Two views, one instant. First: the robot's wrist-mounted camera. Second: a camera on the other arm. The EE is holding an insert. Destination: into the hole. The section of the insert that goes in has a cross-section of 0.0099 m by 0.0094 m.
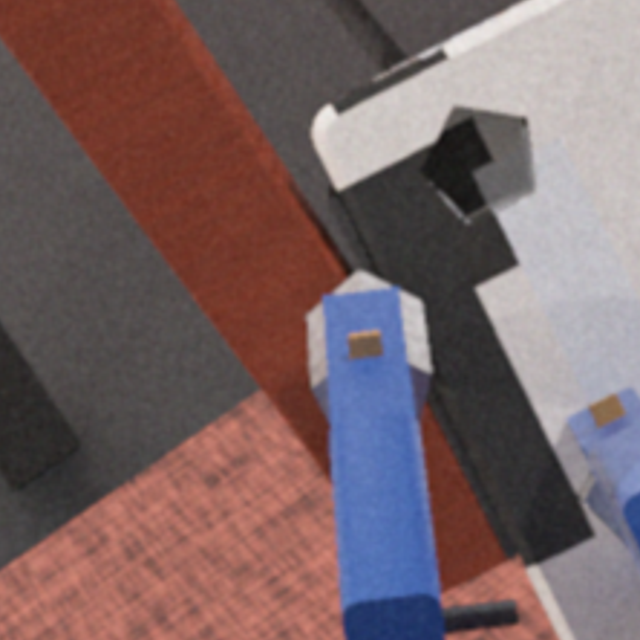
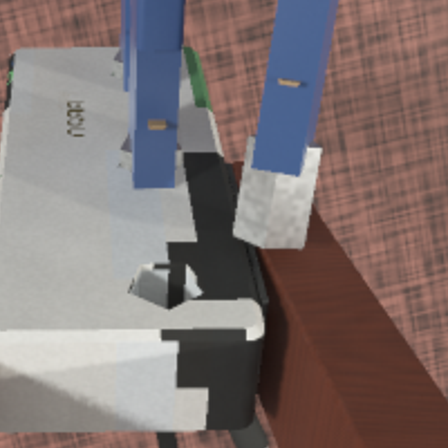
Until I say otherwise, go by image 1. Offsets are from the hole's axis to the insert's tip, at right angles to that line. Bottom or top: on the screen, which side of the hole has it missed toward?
bottom
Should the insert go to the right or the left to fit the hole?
It should go to the right.
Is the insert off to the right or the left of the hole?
It's off to the left.
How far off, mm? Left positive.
10 mm
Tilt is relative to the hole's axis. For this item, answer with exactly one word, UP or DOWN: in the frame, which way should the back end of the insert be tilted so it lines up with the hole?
UP
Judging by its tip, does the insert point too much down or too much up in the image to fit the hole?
up
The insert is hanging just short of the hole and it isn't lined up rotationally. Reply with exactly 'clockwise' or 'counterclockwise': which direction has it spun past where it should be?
clockwise
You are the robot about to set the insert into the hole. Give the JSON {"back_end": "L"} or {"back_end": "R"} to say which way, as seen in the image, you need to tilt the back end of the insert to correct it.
{"back_end": "L"}
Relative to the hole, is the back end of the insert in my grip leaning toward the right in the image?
Yes
